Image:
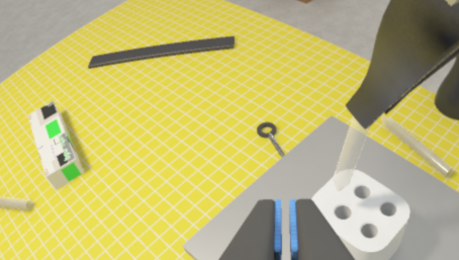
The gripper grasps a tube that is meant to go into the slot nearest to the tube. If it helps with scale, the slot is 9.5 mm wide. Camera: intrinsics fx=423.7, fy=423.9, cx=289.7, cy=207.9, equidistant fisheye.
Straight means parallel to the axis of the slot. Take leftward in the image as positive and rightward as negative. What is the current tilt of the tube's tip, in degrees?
10.1°

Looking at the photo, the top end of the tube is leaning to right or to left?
right

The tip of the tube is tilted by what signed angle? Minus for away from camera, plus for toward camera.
+6.5°

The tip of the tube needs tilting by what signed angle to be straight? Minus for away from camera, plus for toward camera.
-6.5°

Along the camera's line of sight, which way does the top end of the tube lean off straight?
Away from the camera

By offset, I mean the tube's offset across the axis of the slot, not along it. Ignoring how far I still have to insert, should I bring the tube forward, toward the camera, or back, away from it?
I should bring it forward.

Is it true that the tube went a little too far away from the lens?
Yes

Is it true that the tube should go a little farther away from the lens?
No

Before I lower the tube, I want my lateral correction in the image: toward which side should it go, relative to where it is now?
The right.

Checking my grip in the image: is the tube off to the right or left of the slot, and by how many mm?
Left, 4 mm
